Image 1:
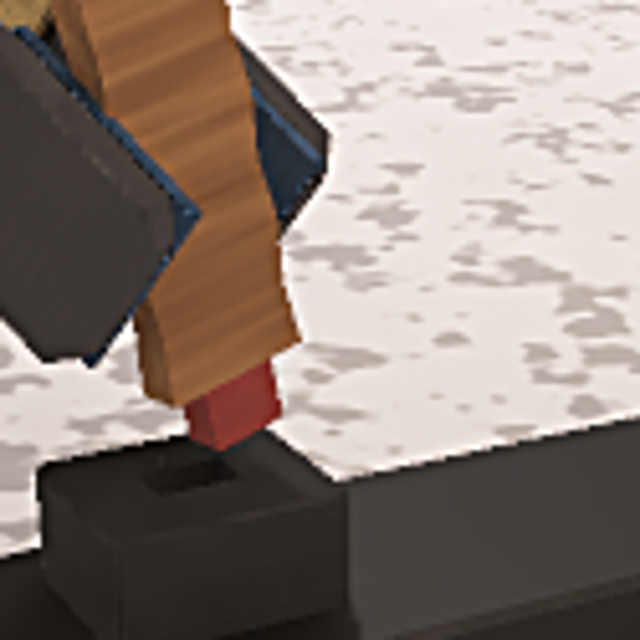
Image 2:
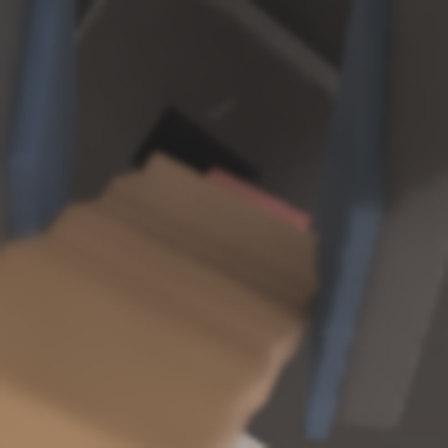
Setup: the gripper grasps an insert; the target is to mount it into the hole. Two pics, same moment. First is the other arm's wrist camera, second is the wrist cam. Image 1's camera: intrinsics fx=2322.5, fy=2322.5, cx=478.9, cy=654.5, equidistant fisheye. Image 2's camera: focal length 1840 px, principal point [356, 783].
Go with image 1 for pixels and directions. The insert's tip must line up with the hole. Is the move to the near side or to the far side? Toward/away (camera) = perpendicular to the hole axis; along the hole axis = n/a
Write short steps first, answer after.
Image 1: leading end at [237, 428], hole at [189, 476]
Image 2: leading end at [251, 221], hole at [196, 168]
Let g be the gap along the axis, d the offset away from image 1's camera, and s the offset to the right in image 1
s ≈ 3.7 mm
In image 1 it looks 3.5 mm out along the axis: 0.92 g + 0.4 d = 3.5
In image 2 it looks 3.6 mm across the axis (right is positive): 0.8 d + 0.6 s = 3.6
Solving: g = 3.1 mm, d = 1.7 mm
Final answer: near side
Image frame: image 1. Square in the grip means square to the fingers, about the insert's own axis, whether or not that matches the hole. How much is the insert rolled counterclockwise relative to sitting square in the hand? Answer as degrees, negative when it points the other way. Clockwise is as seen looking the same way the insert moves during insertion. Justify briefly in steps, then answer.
Across its leading end, its midline runs from [204, 446] to [269, 410]
Square in the fingers, that would run from [213, 448] to [260, 408]
So it's rolled about 18° clockwise
Final answer: -18
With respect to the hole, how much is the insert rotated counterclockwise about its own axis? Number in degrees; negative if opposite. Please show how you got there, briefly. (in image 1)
Across its leading end, its midline runs from [204, 446] to [269, 410]
Matched to the hole, that would run from [200, 443] to [273, 413]
So it's rolled about 12° counterclockwise
Final answer: 12
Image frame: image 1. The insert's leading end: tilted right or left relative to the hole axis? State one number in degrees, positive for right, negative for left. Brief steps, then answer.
Leading end at [237, 428]
30 mm back along its center line: [154, 58]
If it were straight, that would be at [226, 40]
The difference has a component of 72.8 px left
At about 14.15 px/mm, that's 72.8 / 14.15 = 5.1 mm
Its tail end leans asin(5.1 / 30) = 10° that way, so its leading end points right
Final answer: 10
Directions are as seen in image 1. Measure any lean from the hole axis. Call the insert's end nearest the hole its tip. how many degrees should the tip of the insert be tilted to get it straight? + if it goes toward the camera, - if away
+5°
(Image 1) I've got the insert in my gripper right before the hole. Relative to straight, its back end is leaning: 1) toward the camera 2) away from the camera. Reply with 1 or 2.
1
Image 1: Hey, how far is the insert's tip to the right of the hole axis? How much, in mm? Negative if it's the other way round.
3.7
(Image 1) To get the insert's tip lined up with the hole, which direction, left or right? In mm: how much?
3.7 mm left
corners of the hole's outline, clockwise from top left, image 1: [136, 475], [219, 458], [243, 477], [158, 496]
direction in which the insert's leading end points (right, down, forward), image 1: [0.15, 0.82, 0.56]
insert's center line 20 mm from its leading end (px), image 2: [189, 284]
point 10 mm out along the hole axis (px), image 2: [192, 211]
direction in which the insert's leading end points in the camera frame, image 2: [0.11, -0.43, 0.90]
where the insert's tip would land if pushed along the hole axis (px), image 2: [251, 207]
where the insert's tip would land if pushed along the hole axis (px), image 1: [238, 465]
